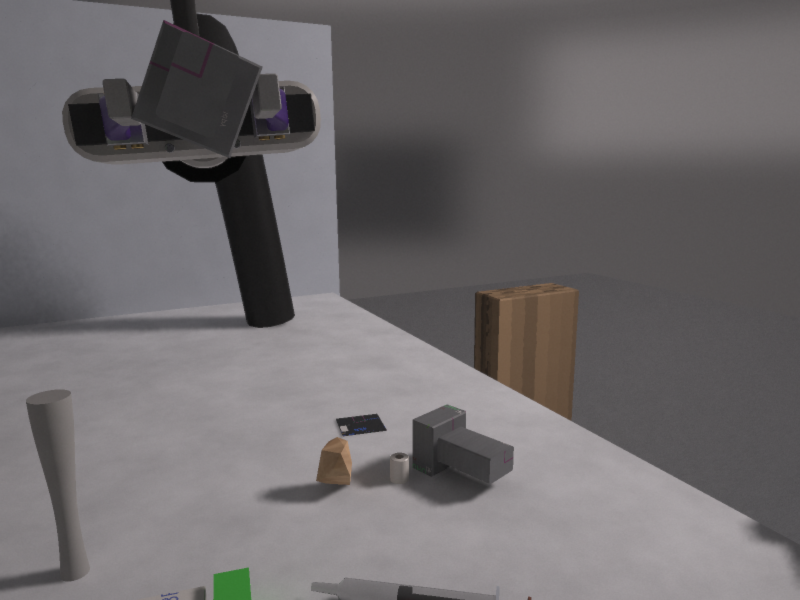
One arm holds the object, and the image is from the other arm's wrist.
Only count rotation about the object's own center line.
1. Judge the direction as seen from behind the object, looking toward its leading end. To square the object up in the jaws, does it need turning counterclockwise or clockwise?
Clockwise
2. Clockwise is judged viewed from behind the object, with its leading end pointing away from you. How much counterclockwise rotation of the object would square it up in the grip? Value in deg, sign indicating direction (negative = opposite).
-27
